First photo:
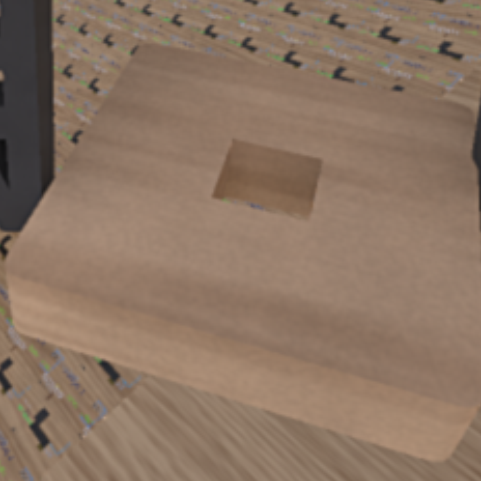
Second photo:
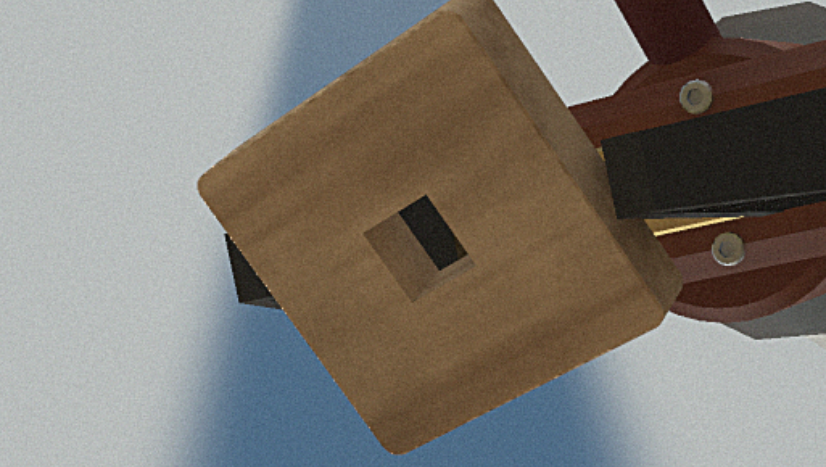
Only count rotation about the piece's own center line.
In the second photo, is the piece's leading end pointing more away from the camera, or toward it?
Toward
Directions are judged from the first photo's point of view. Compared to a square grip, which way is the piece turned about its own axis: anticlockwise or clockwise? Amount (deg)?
16° clockwise
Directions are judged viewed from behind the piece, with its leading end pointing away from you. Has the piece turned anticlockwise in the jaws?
No
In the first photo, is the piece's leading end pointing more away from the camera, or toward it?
Away
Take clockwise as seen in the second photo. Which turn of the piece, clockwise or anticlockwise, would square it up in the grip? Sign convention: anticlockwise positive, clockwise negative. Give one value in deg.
-16
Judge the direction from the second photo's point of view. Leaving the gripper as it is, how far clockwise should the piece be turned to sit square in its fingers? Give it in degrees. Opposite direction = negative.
+16
